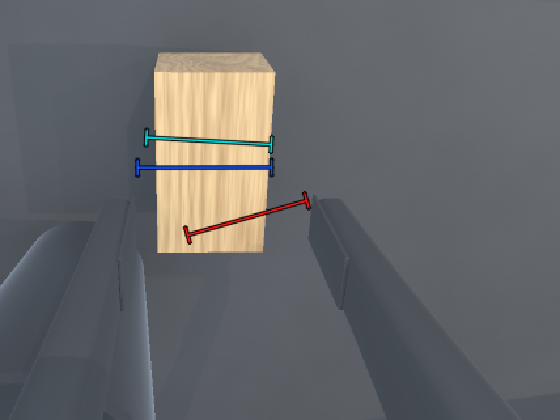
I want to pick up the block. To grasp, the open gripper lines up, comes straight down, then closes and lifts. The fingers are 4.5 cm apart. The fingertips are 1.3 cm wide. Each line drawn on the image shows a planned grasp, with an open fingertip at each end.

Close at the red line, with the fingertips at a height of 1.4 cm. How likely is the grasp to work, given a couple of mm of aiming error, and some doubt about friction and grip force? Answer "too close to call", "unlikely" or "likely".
unlikely
